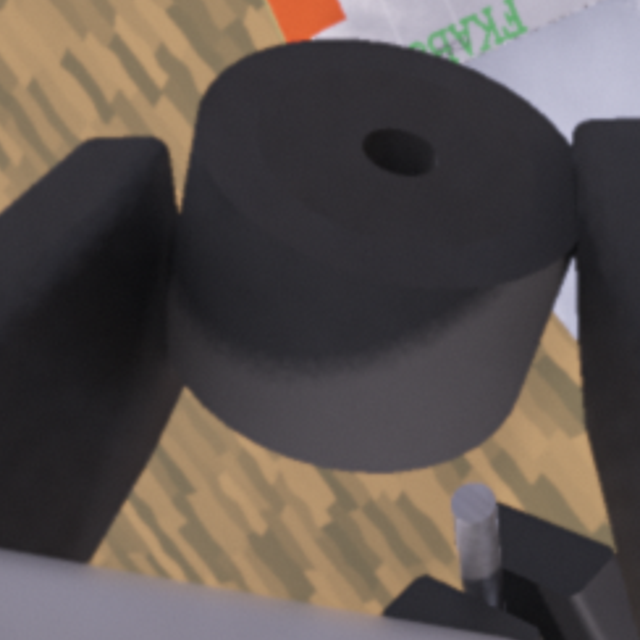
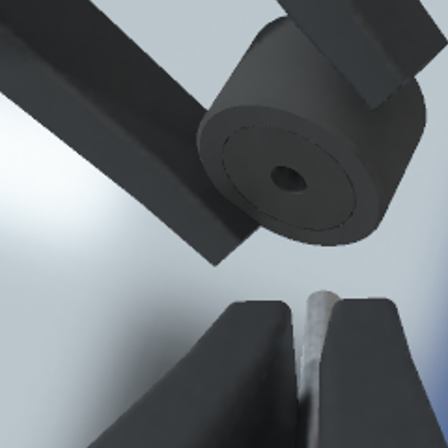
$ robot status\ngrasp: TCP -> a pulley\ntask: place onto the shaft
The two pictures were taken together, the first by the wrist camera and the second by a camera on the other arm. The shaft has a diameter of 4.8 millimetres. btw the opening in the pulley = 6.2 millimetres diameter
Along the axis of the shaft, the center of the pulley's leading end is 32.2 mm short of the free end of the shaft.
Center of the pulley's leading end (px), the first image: (346, 339)
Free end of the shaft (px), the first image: (473, 502)
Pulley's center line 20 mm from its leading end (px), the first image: (396, 162)
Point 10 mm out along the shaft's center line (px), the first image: (467, 451)
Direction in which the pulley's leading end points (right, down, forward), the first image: [-0.29, 0.76, 0.58]
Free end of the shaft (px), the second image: (324, 303)
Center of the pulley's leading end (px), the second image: (288, 180)
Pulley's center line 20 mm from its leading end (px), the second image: (334, 97)
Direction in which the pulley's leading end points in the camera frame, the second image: [-0.31, 0.79, -0.52]
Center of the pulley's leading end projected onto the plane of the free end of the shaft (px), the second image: (271, 330)
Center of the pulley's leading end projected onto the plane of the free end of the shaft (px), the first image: (385, 524)

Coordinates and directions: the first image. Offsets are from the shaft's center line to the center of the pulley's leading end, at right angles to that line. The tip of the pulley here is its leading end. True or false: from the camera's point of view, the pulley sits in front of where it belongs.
True

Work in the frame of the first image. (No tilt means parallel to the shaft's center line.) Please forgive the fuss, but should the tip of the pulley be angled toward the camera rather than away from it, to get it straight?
No

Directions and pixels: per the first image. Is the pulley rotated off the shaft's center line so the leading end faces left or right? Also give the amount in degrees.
Left, 19°

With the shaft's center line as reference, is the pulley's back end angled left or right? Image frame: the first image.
Right

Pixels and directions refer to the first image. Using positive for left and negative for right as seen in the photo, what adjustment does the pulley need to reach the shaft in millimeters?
-9 mm

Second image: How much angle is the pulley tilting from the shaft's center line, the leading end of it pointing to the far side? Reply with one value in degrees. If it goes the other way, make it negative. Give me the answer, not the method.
+10

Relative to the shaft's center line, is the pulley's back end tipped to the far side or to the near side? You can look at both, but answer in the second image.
Near side
